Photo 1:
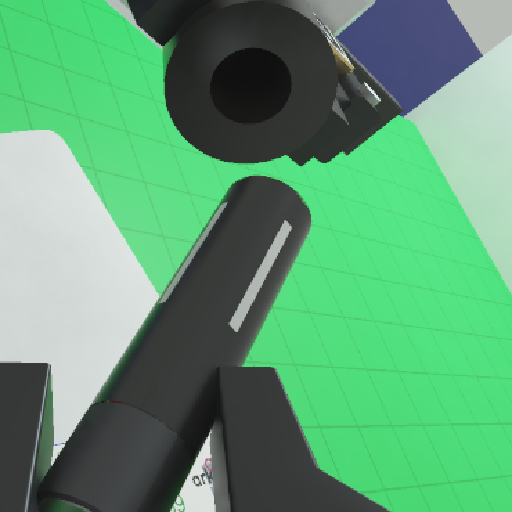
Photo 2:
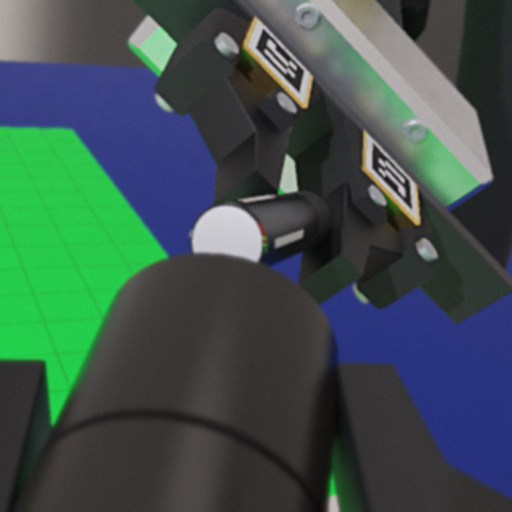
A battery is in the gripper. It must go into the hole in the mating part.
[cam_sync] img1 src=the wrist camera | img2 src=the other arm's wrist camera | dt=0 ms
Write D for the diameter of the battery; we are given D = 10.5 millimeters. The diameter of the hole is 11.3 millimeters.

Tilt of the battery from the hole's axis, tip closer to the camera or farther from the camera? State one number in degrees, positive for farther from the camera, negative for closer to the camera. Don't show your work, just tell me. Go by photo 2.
-23
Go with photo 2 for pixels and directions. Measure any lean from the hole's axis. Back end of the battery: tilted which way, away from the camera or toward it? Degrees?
Away from the camera, 23°
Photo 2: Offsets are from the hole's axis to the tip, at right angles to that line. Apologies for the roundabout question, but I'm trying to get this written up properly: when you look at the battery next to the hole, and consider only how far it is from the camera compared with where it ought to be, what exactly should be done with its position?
Move it closer to the camera
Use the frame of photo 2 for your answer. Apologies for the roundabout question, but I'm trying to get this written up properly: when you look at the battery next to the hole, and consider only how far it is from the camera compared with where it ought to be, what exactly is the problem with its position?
It's too far from the camera
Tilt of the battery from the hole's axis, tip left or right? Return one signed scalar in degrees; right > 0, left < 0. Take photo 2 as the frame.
-15
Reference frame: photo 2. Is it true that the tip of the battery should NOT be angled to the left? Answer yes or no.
yes
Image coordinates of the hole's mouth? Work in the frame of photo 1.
[250, 86]
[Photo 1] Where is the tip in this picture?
[268, 210]
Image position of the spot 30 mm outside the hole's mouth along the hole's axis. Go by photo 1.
[279, 194]
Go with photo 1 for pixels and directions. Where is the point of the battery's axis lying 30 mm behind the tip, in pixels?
[157, 406]
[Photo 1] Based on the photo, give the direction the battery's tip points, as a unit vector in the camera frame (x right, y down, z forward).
[0.43, -0.59, 0.68]
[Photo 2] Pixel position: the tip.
[226, 242]
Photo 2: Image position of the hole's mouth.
[218, 352]
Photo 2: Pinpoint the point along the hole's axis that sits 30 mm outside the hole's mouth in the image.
[255, 205]
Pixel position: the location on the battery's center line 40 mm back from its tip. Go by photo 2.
[297, 221]
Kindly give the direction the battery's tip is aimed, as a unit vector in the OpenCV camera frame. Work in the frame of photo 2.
[-0.33, 0.03, -0.94]
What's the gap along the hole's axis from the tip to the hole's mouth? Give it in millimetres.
26 mm
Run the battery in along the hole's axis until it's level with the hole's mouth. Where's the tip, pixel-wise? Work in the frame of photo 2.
[188, 374]
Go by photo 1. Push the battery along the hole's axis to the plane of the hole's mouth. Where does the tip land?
[246, 117]
